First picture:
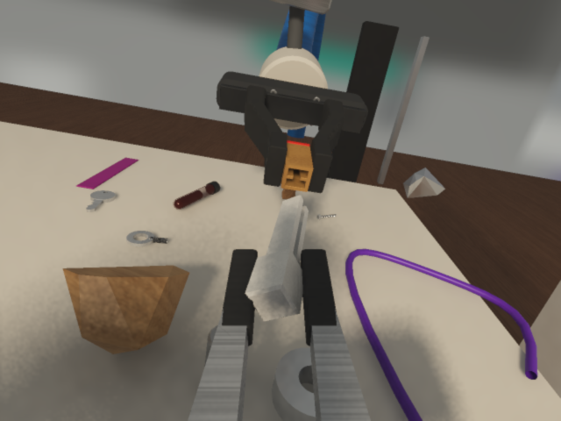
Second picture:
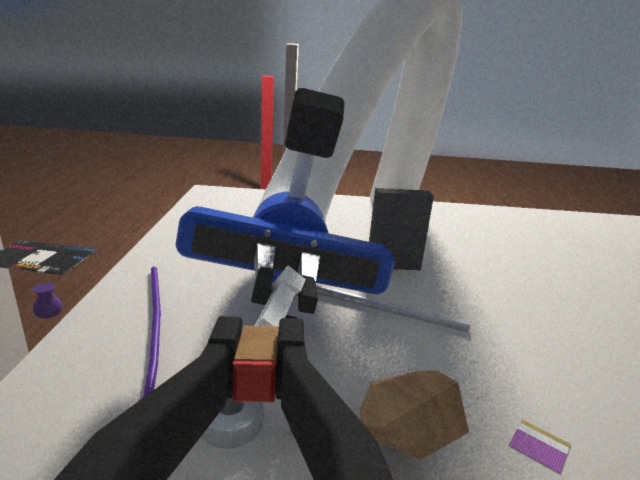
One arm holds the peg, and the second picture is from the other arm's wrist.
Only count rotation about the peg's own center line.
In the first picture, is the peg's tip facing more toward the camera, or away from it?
Away
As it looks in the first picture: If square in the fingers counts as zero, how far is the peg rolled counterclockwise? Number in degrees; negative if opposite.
26
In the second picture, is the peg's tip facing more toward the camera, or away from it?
Toward
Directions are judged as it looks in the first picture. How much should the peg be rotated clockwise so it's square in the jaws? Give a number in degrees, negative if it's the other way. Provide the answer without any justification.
26
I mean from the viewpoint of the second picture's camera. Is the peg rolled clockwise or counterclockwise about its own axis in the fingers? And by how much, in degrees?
26° clockwise
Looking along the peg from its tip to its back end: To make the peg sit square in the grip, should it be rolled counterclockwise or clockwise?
Counterclockwise
